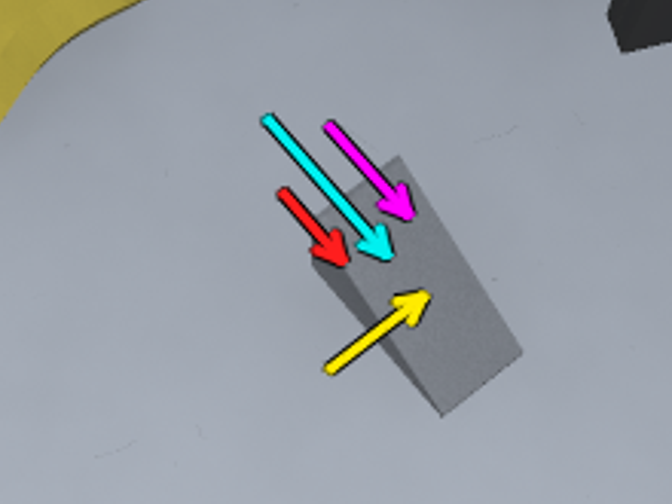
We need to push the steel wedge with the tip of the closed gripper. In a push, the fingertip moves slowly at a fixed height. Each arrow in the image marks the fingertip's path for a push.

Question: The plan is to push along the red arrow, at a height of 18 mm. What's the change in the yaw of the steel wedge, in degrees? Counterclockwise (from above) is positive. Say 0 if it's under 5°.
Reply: 14
